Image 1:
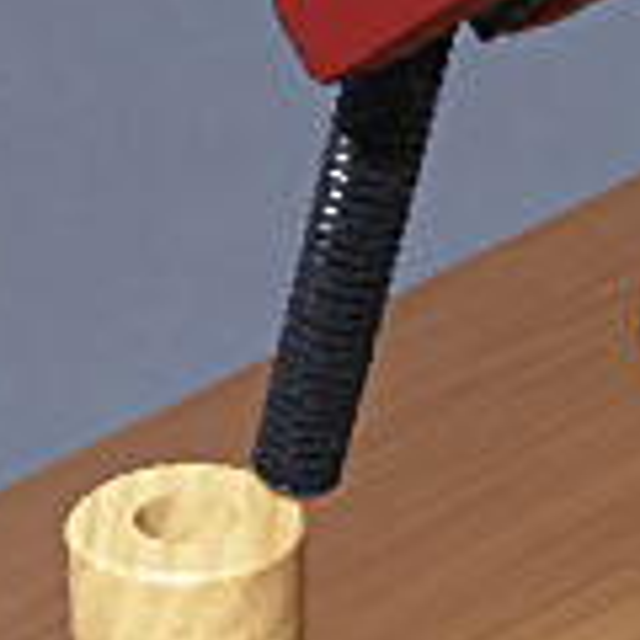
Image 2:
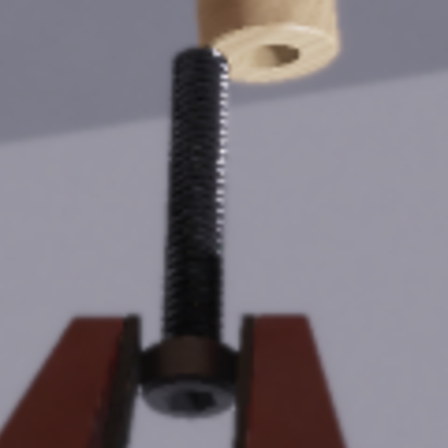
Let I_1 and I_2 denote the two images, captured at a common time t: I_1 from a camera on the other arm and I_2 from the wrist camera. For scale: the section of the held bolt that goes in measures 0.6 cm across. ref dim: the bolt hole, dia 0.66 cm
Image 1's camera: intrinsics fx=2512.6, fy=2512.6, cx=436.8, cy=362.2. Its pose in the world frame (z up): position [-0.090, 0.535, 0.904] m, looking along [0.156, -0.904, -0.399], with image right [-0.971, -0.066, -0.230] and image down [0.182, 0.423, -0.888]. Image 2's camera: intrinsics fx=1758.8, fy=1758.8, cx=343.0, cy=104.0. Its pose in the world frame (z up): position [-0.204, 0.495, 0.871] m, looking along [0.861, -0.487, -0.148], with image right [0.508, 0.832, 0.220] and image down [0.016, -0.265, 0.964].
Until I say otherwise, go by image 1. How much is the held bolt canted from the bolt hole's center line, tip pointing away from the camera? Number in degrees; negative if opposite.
5
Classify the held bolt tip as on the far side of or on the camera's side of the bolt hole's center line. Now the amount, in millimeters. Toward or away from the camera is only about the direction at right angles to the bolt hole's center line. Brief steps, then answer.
Image 1: tip at (294, 473), bolt hole at (186, 517)
Image 2: tip at (201, 61), bolt hole at (269, 56)
Let g be the gap along the axis, d the offset away from image 1's camera, and s the offset to the right in image 1
s ≈ 6.8 mm
In image 1 it looks 2.5 mm out along the axis: 0.87 g + 0.49 d - 0.01 s = 2.5
In image 2 it looks -7.1 mm across the axis (right is positive): -0.74 d - 0.67 s = -7.1
Solving: g = 1.0 mm, d = 3.4 mm
=> far side, 3.4 mm
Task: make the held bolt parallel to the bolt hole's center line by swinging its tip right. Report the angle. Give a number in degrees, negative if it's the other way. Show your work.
Tip at (294, 473)
20 mm back along its center line: (363, 195)
If it were straight, that would be at (290, 177)
The difference has a component of 72.1 px right
At about 16.81 px/mm, that's 72.1 / 16.81 = 4.3 mm
Its tail end leans asin(4.3 / 20) = 12° that way, so its tip points left
=> 12
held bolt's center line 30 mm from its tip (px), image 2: (192, 322)
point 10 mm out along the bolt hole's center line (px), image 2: (277, 145)
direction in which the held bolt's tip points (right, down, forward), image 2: [-0.02, -0.83, 0.55]
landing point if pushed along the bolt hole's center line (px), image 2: (200, 52)
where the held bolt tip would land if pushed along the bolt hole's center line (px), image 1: (294, 487)
